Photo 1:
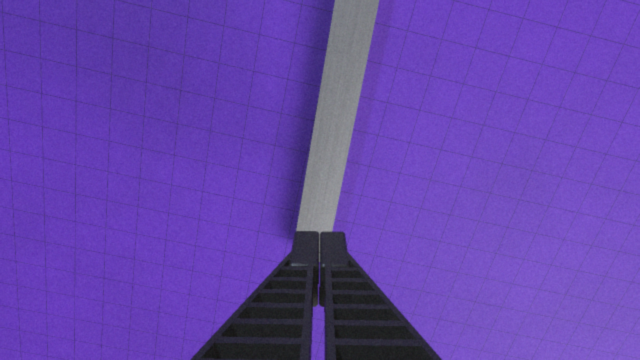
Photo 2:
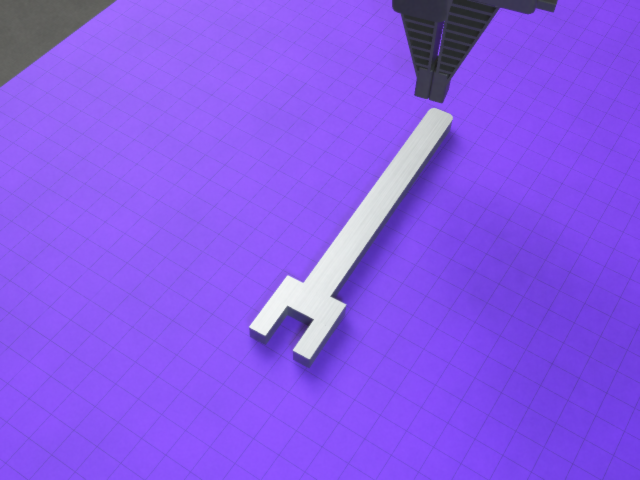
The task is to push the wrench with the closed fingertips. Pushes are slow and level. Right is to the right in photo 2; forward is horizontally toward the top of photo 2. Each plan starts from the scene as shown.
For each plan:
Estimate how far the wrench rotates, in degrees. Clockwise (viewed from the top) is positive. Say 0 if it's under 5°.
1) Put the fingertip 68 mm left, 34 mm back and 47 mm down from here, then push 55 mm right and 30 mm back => 21
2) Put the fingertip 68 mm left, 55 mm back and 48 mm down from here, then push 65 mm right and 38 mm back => 30
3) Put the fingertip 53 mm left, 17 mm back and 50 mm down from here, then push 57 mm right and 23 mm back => 20
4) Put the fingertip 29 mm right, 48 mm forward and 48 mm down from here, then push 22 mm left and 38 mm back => 0
